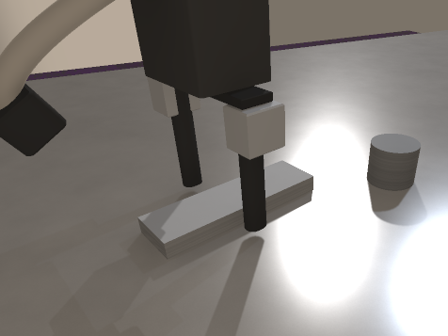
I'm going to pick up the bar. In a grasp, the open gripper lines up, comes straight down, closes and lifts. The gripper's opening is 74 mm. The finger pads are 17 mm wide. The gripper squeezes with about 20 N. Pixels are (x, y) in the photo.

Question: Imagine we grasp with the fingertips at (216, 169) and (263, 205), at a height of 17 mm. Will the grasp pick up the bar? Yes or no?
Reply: No
